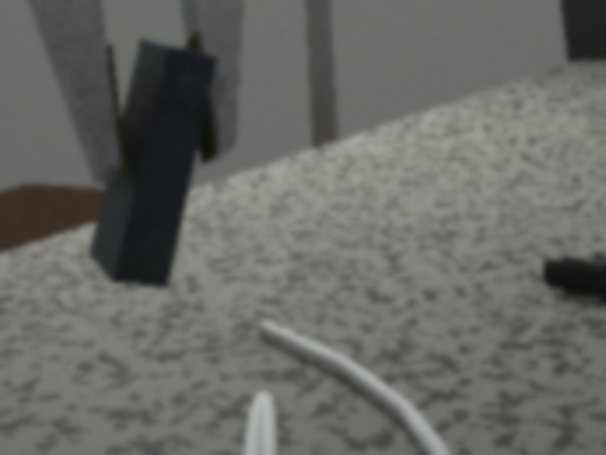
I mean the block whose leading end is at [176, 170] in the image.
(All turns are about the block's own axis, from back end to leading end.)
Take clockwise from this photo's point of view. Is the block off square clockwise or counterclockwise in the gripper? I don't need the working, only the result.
Clockwise
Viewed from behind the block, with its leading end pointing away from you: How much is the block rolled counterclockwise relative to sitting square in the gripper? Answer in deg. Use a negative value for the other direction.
+19
